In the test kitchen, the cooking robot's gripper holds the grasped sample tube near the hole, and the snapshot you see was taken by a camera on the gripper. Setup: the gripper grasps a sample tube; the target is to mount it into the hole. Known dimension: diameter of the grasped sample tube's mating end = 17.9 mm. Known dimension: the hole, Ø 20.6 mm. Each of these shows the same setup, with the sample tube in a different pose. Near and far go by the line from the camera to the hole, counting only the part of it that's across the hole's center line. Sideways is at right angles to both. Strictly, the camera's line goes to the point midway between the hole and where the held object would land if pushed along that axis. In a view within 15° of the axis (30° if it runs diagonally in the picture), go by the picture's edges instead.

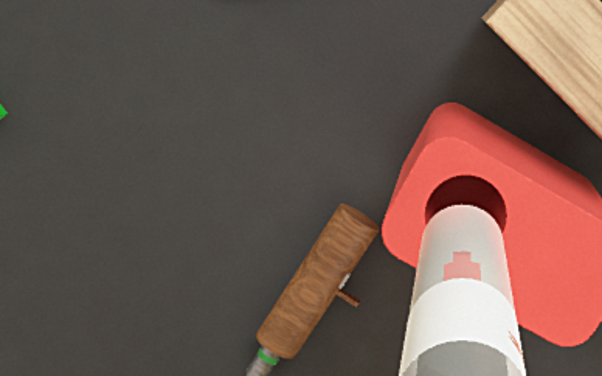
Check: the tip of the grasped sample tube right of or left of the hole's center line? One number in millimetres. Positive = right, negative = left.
-0.9
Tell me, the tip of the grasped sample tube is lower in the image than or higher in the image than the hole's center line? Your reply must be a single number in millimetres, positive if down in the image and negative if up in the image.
-0.3
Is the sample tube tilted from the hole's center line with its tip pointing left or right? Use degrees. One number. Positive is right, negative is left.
0
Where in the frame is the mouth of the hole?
(465, 215)
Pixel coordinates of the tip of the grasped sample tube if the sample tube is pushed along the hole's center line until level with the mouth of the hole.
(462, 214)
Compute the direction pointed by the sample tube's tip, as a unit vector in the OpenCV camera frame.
[0.00, -0.32, 0.95]

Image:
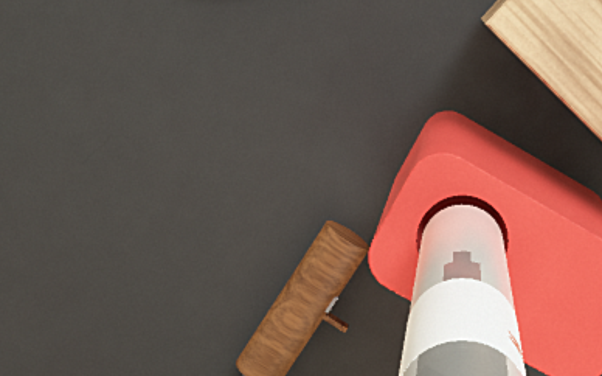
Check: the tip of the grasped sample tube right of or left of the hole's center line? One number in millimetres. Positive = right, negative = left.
0.0
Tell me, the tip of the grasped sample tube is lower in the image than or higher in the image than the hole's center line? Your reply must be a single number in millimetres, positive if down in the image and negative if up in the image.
0.0
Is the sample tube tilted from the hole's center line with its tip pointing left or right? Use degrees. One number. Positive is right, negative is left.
0
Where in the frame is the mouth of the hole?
(462, 240)
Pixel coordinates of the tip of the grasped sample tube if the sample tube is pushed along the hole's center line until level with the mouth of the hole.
(462, 240)
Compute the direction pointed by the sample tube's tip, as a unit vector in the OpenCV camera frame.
[0.00, -0.32, 0.95]

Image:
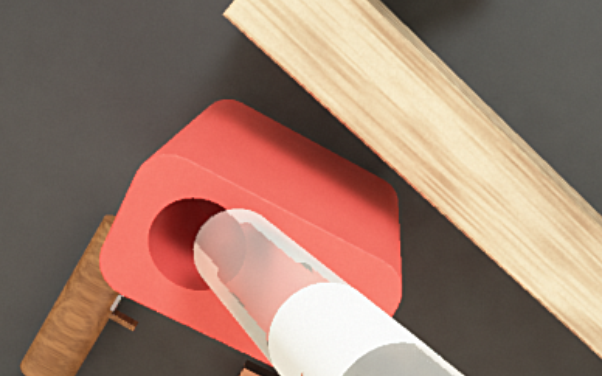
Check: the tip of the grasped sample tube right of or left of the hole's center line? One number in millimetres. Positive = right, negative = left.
7.4
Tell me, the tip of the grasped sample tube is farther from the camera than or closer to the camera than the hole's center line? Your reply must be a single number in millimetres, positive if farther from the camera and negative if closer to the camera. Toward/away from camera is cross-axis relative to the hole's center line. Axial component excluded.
-4.9
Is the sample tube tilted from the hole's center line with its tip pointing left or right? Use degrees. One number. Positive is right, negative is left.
-17
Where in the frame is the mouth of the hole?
(197, 244)
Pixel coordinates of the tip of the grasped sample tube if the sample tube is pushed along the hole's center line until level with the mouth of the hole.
(239, 243)
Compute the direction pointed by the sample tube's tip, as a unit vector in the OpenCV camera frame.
[-0.44, -0.30, 0.85]
